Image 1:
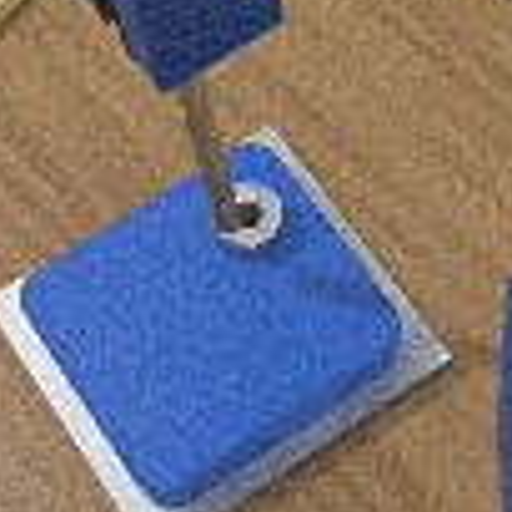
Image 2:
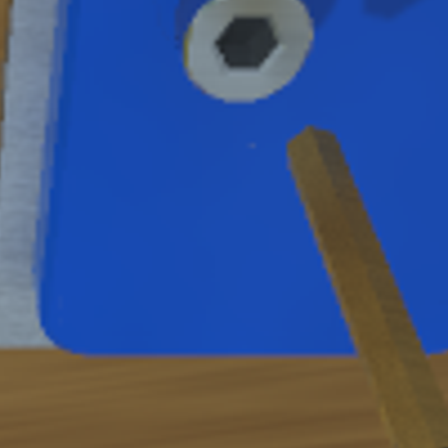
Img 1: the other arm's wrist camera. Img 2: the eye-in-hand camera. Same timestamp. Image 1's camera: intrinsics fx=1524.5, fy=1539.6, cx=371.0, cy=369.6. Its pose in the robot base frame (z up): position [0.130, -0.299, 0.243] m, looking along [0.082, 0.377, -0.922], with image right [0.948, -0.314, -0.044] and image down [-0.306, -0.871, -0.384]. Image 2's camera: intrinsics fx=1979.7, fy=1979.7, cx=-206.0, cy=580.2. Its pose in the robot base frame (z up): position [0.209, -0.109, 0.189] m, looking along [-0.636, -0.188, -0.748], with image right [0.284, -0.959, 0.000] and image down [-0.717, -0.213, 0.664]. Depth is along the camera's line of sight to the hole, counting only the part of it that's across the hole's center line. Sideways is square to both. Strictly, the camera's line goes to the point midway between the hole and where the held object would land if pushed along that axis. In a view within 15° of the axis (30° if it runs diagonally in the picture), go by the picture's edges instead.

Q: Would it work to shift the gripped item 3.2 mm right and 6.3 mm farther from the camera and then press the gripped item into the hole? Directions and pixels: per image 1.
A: Not yet. Roll the gripped item 15° counterclockwise, as seen from its tail end. Then make that move, and push it straight in.
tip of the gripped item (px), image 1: [228, 223]
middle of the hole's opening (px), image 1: [246, 212]
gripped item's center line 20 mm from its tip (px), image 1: [211, 158]
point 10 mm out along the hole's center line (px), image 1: [239, 182]
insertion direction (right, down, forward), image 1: [0.04, 0.38, 0.92]
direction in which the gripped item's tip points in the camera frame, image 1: [0.05, 0.38, 0.92]
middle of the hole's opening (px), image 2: [248, 46]
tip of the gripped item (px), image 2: [310, 147]
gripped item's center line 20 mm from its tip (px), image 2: [357, 268]
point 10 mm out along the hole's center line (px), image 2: [267, 98]
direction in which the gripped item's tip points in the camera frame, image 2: [0.00, -0.66, 0.75]
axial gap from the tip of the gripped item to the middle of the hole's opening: 9.4 mm
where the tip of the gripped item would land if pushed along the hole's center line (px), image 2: [291, 97]
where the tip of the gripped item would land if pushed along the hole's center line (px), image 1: [236, 250]
